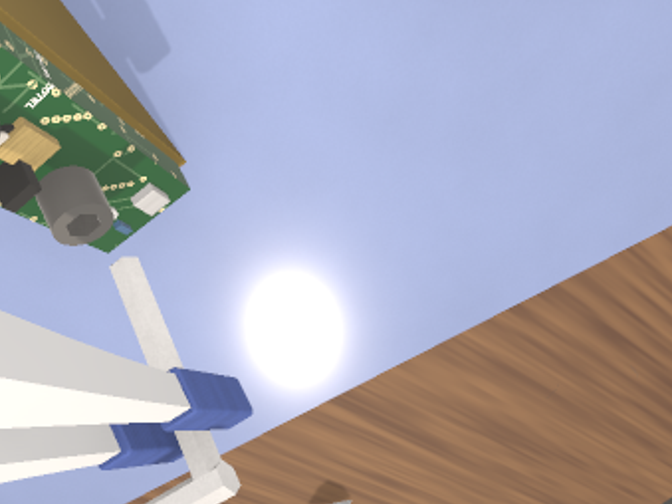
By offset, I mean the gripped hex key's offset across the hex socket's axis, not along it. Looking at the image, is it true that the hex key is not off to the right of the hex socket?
No
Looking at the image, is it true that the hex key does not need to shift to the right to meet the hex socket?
Yes
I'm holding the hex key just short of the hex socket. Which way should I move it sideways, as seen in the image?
Left.
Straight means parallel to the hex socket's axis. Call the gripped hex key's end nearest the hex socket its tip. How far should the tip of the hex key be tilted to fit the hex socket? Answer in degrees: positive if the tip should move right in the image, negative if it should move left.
-3.3°
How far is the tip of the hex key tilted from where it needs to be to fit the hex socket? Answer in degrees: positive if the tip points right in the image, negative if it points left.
+3.3°
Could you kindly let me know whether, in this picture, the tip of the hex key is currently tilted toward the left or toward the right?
The tip is tilted toward the right.
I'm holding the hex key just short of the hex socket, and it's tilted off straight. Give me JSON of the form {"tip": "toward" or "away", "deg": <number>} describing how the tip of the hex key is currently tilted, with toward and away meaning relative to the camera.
{"tip": "away", "deg": 5.1}
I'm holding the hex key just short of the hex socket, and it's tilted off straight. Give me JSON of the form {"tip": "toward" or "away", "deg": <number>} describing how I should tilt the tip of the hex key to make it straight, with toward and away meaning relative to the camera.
{"tip": "toward", "deg": 5.1}
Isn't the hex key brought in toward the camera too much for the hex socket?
No
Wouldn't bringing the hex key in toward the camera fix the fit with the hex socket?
Yes
